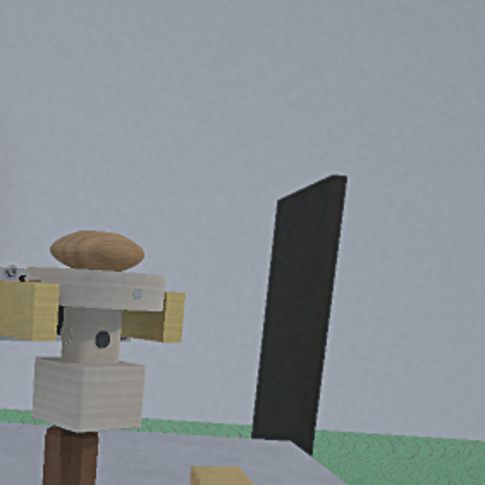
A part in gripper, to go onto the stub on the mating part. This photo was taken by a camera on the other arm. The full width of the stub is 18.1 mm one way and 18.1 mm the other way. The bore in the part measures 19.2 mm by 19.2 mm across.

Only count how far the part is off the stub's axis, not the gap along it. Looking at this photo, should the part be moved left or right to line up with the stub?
It should be moved left.
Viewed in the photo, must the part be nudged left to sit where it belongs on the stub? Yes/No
Yes
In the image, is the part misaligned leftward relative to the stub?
No
